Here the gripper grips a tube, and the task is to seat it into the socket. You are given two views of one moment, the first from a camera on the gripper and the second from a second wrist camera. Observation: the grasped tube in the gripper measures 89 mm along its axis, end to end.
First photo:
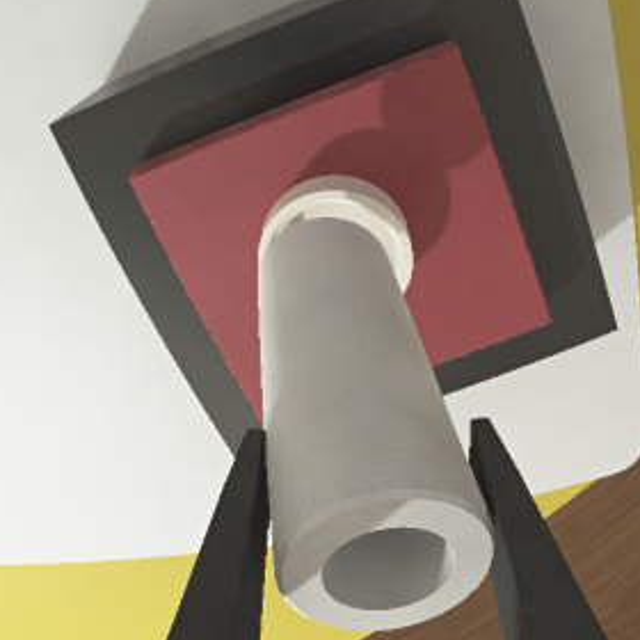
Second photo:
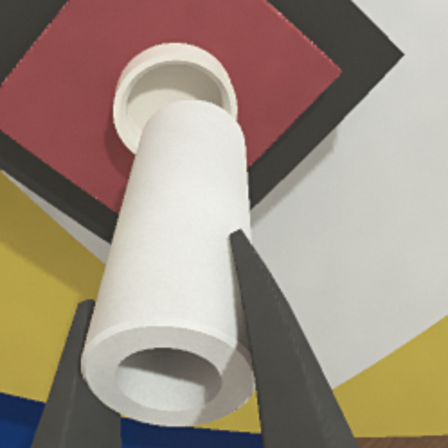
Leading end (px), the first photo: (324, 278)
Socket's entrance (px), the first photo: (335, 263)
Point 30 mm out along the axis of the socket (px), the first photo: (334, 320)
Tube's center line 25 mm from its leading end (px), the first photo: (336, 334)
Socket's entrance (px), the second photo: (175, 112)
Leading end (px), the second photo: (192, 147)
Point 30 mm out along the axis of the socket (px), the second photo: (179, 155)
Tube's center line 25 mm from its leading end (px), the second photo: (187, 192)
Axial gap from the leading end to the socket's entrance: 19 mm
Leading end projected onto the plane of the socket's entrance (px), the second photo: (188, 122)
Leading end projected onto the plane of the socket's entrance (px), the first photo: (326, 245)
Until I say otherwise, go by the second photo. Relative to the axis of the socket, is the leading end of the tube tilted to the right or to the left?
Right
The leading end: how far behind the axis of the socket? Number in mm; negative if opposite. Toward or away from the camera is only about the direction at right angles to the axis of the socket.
4
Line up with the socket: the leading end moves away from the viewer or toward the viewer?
Toward
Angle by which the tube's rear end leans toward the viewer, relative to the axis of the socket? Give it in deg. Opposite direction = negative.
-1
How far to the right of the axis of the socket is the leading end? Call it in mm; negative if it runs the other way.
4
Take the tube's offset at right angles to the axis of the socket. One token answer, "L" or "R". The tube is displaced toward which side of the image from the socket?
R
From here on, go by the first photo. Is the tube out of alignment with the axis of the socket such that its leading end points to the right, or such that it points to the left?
Left
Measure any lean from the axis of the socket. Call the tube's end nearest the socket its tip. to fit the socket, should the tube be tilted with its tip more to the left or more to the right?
right
